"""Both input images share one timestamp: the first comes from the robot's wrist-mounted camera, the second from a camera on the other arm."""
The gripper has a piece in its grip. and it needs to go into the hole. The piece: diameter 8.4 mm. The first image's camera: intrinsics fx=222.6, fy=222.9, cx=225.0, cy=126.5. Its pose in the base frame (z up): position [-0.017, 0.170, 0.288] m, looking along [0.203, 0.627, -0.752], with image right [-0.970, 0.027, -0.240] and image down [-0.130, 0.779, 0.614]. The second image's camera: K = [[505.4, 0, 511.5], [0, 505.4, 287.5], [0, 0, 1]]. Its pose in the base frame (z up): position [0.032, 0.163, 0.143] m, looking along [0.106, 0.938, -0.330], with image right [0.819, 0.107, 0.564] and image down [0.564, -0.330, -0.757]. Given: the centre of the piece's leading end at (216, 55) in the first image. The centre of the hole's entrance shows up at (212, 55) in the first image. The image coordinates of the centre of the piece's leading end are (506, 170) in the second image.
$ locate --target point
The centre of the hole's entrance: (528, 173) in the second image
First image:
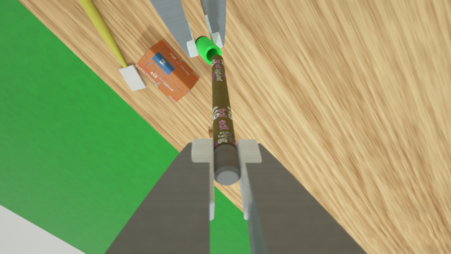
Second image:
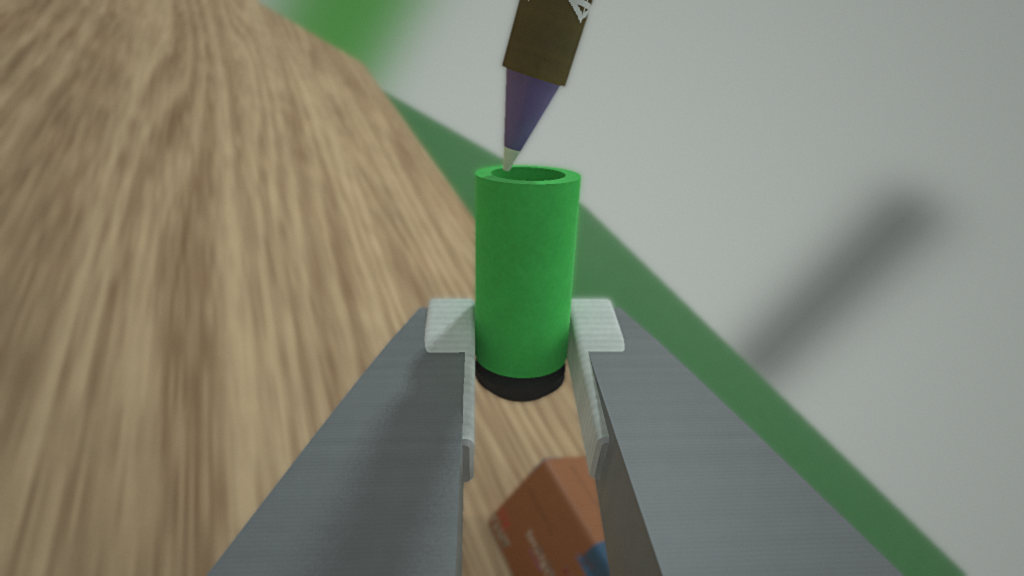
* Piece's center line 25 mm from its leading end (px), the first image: (217, 67)
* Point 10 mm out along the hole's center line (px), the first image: (216, 59)
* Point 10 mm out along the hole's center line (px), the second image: (531, 93)
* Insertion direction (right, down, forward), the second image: [-0.03, 0.92, 0.39]
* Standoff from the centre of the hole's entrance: 0 mm
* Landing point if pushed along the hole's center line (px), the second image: (505, 172)
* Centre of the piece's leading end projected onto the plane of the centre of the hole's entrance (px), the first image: (216, 55)
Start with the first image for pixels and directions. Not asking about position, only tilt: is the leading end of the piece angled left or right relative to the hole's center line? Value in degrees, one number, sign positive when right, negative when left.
+15
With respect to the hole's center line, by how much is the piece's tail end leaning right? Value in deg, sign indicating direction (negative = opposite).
-15
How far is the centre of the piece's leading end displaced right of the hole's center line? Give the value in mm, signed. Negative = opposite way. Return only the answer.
+3
